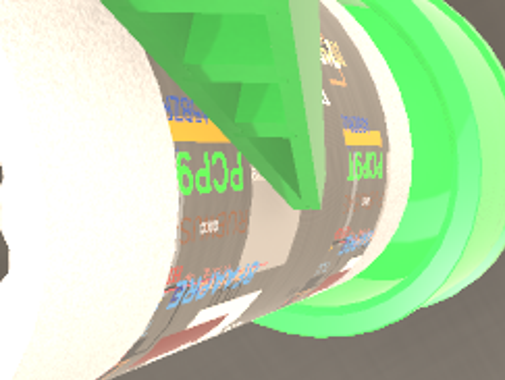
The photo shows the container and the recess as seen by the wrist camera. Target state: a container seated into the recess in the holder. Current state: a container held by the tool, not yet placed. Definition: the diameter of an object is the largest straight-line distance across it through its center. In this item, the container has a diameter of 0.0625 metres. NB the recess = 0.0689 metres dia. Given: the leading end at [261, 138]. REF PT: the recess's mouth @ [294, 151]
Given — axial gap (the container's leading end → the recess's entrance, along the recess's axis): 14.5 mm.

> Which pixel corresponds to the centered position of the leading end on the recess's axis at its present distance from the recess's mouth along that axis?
[263, 151]
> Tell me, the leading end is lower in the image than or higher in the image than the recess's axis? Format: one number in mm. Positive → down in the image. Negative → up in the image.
-2.4
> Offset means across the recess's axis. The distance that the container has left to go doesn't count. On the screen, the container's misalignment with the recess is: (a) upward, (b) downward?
(a) upward
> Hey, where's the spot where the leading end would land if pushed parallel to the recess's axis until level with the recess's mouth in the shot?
[291, 139]
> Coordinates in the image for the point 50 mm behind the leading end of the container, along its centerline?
[101, 133]
